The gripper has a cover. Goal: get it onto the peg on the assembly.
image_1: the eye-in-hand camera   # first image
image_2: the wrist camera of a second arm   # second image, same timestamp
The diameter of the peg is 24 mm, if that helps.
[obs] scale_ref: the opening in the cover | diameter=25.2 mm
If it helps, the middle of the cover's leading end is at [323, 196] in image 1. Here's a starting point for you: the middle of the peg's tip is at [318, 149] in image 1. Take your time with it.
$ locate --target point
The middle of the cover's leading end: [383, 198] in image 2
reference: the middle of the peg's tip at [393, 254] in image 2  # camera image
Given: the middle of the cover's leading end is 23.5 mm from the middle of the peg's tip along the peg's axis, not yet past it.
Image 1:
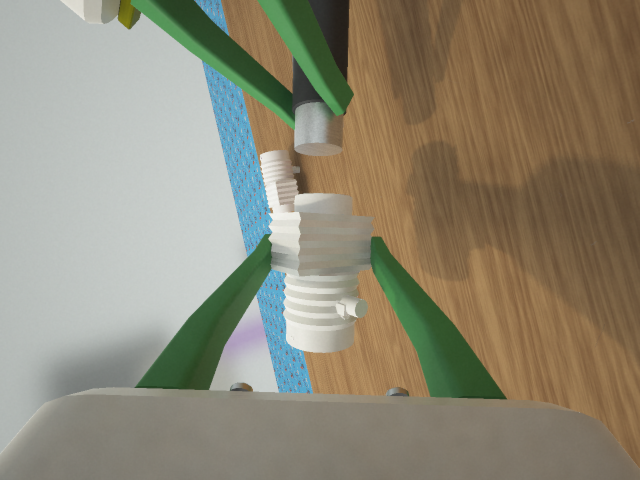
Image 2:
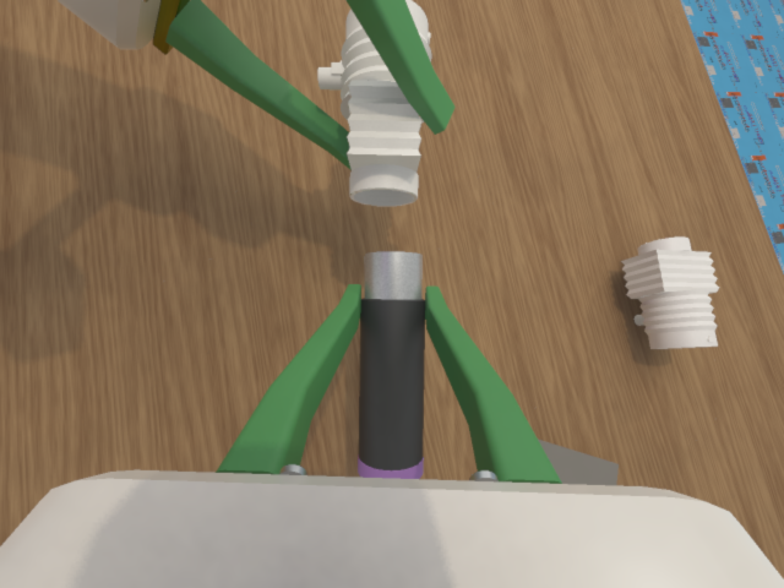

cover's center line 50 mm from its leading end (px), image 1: [321, 297]
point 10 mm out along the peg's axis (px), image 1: [318, 170]
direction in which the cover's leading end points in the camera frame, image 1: [0.02, -1.00, -0.04]
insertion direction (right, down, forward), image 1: [0.02, -1.00, -0.04]
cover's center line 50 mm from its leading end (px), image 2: [386, 77]
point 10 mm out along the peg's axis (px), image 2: [394, 230]
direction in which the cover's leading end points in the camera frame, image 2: [-0.02, 1.00, 0.01]
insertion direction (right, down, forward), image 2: [-0.01, 1.00, 0.01]
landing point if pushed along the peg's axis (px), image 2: [382, 254]
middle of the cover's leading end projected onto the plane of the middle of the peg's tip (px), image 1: [324, 148]
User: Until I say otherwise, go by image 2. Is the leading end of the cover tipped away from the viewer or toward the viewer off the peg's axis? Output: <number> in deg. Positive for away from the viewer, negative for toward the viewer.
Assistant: 0
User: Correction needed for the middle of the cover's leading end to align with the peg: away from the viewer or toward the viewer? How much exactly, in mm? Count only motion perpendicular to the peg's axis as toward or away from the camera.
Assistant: toward, 0.4 mm
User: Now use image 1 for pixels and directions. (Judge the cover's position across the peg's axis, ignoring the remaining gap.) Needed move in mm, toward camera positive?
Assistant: -3.2 mm
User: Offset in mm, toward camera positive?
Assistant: 3.2 mm
